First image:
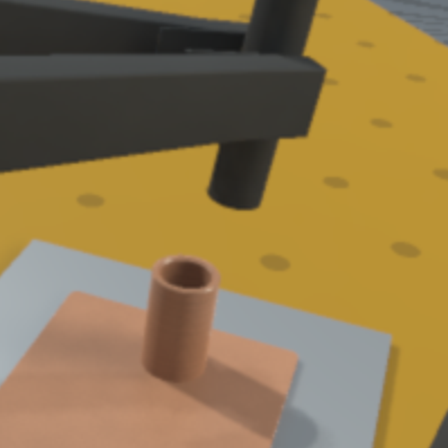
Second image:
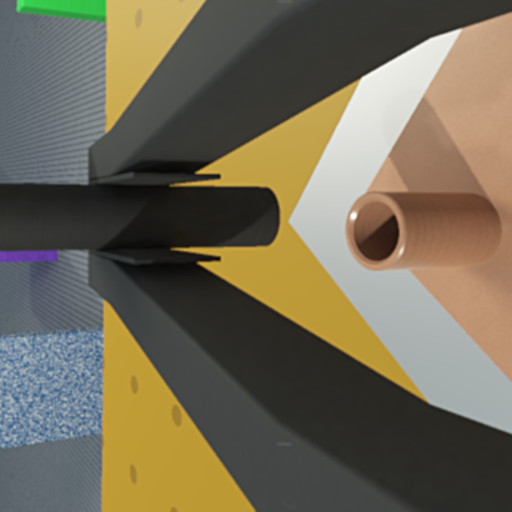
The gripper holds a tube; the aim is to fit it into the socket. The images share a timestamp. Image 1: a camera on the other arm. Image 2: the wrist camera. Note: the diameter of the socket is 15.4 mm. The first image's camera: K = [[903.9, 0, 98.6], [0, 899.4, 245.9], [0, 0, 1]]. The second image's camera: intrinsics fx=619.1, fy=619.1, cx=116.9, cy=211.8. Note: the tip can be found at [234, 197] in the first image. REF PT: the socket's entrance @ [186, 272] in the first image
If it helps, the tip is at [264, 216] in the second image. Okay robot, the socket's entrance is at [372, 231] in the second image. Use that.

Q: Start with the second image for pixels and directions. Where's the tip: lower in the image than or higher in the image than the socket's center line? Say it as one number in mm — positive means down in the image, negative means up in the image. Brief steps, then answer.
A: Tip at [264, 216], socket at [372, 231]
Gap along the axis ≈ 26.4 mm
Pushed straight in, it lands at [346, 216]
Its miss has a component of 15.6 px up in the image
Scale that way ≈ 3.83 px/mm
Offset = 15.6 / 3.83 = 4.1 mm
=> -4.1
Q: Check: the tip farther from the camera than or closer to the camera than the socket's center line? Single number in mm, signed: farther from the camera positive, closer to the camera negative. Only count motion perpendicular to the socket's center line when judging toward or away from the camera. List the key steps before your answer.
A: The second image: tip at [264, 216], socket at [372, 231]
The first image: tip at [234, 197], socket at [186, 272]
Let g be the gap along the axis, d the offset away from the second image's camera, and s the offset downward in the second image
s ≈ -4.1 mm
In the second image it looks 25.2 mm out along the axis: 0.71 g + 0.7 d + 0.01 s = 25.2
In the first image it looks 10.0 mm across the axis (right is positive): 0.88 d - 0.48 s = 10.0
Solving: g = 26.6 mm, d = 9.1 mm
=> 9.1
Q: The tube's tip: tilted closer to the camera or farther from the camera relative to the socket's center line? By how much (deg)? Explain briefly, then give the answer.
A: If it were straight, the tube would be seen about 54° from end-on
It's seen about 59° from end-on
Its tail end leans 59 - 54 = 5° farther from the camera, so its tip points closer to the camera
=> closer, 5 degrees
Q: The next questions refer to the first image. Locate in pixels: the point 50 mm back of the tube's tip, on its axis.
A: [280, 21]
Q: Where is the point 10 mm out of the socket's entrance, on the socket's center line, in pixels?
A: [190, 243]
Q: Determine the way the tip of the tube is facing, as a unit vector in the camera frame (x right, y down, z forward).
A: [-0.16, 0.85, 0.50]
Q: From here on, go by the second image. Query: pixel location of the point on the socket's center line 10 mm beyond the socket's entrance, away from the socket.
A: [341, 231]
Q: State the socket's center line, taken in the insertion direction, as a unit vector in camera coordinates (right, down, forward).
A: [0.93, 0.00, 0.38]
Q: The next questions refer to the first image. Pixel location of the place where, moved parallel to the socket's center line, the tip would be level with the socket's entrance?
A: [220, 276]
